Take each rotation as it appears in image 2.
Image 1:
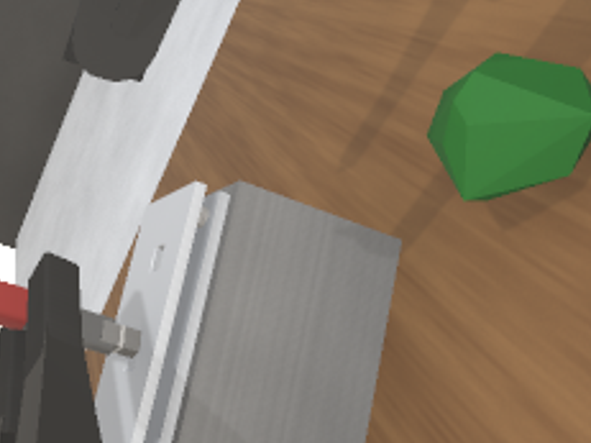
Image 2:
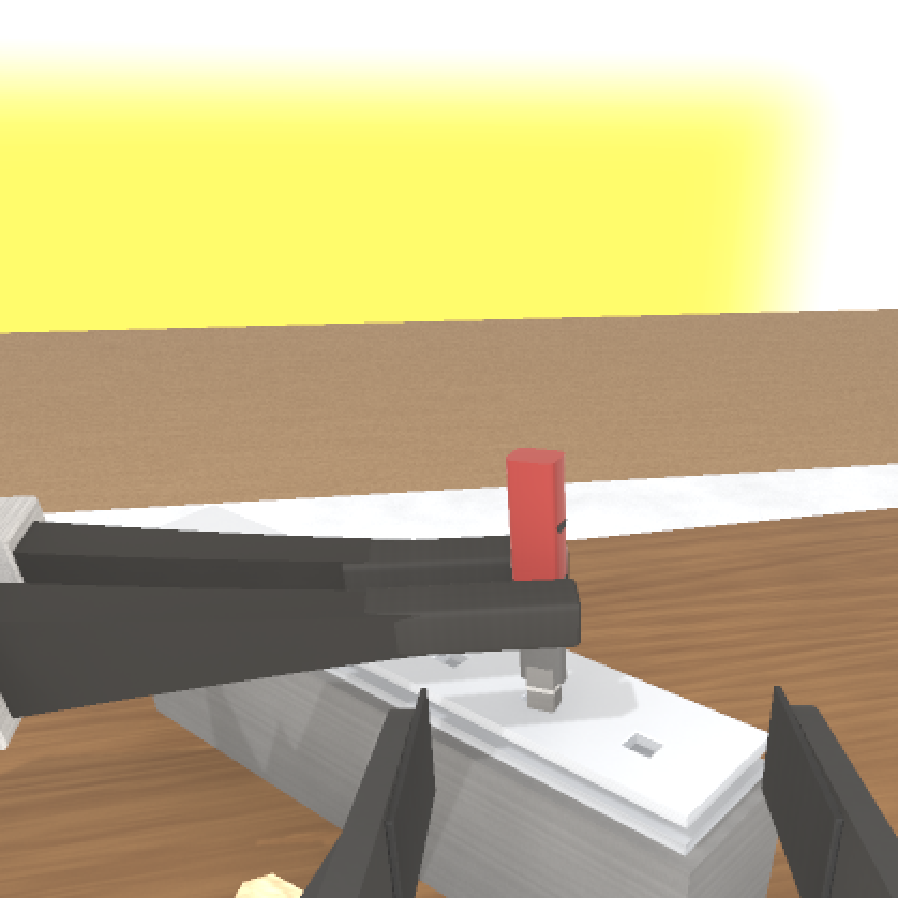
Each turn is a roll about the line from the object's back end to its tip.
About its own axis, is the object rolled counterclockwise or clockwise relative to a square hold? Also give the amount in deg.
27° clockwise
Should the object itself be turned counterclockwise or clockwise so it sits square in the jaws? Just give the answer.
counterclockwise
